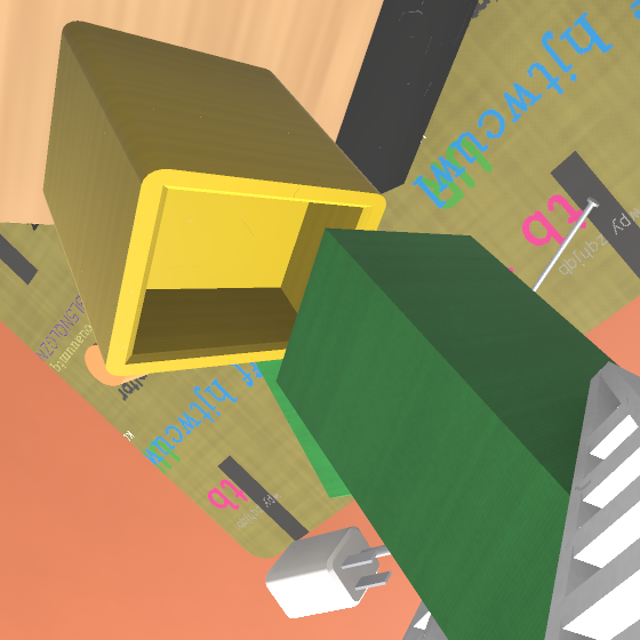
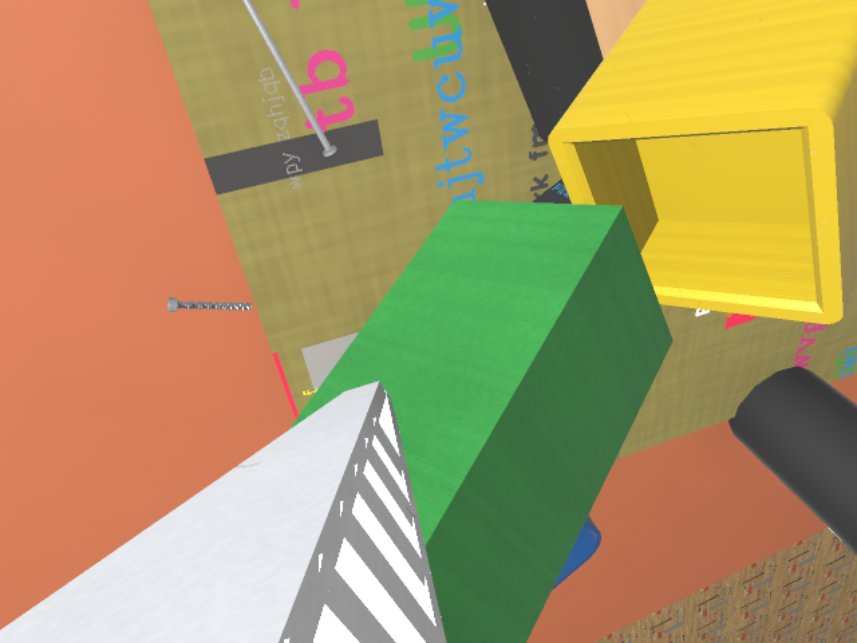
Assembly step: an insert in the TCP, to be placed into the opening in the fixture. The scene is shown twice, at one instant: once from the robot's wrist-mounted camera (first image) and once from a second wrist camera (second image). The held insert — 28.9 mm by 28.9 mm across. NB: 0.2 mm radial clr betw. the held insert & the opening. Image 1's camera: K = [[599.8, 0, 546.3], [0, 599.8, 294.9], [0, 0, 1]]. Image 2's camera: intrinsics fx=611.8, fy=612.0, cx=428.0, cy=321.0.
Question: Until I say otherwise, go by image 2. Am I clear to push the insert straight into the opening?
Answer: No. Tilt the insert's tail end 3.5° toward the camera, pivoting on its leading end. Move the insert 13.3 mm right and 10.9 mm toward the camera. Then push it straight in.
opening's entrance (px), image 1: [256, 280]
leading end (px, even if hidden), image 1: [375, 300]
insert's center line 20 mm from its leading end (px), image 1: [439, 373]
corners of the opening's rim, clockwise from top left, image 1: [170, 192], [366, 210], [315, 342], [133, 359]
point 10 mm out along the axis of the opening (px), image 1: [280, 320]
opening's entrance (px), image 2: [691, 227]
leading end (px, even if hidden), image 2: [566, 264]
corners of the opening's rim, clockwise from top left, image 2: [570, 148], [798, 134], [814, 307], [621, 287]
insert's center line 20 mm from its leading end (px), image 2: [506, 364]
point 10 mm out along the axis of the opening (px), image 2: [665, 276]
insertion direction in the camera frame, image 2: [0.53, -0.74, 0.41]
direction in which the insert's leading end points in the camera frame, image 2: [0.52, -0.77, 0.36]
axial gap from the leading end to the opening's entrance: 7.8 mm
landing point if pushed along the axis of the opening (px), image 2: [587, 230]
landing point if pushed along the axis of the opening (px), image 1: [354, 273]
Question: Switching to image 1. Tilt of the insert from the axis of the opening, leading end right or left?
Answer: left
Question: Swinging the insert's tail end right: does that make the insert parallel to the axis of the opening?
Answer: no
